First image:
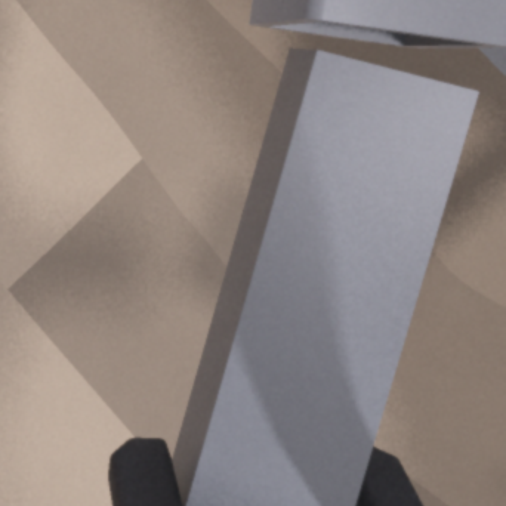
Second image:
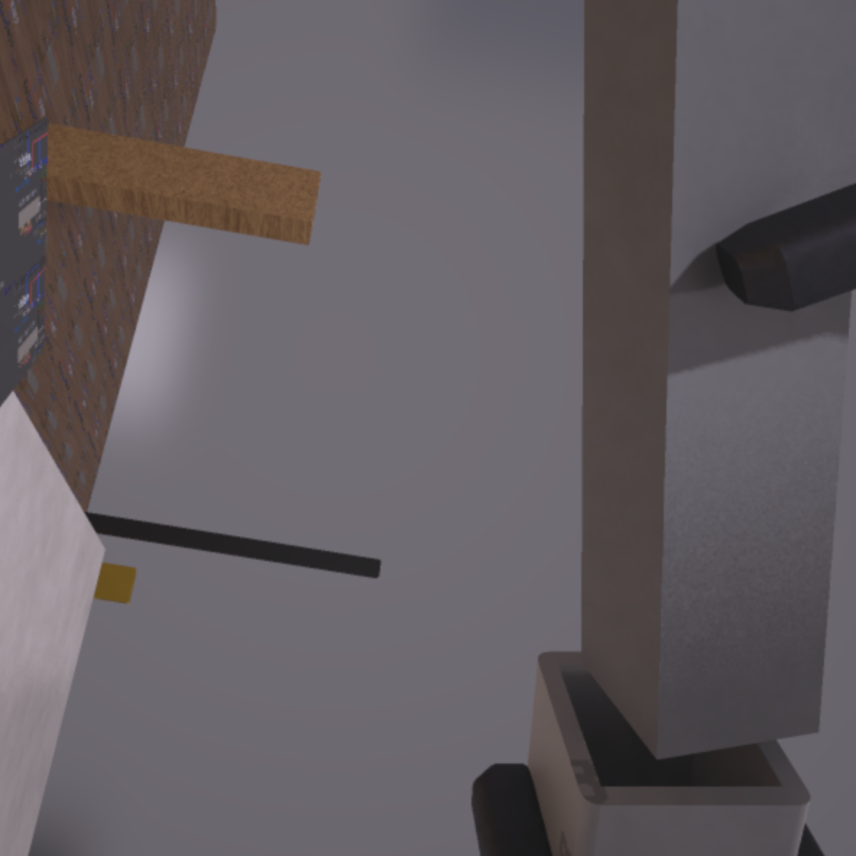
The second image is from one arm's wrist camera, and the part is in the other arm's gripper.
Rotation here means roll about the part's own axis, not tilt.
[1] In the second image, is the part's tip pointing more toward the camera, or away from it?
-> Away

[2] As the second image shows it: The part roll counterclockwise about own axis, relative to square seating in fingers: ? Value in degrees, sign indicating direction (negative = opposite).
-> 10

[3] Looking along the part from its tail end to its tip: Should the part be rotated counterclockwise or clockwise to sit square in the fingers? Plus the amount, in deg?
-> 10° clockwise

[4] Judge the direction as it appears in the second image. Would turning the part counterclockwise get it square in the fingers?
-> No

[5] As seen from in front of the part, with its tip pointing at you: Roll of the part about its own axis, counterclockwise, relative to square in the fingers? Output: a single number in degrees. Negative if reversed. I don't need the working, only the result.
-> -10
